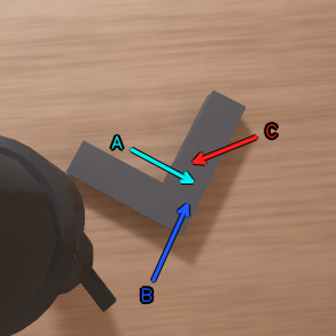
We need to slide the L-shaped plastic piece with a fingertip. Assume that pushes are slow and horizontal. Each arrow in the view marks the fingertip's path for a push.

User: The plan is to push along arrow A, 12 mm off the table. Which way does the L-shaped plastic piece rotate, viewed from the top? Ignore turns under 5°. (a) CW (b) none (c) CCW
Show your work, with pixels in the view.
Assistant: The push goes from [132, 149] to [191, 181].
In the view, it goes mostly right.
The center of mass is at [164, 168].
The push's line passes through the center of mass.
Pushing right, through the center of mass, slides it with almost no turn.
Answer: b
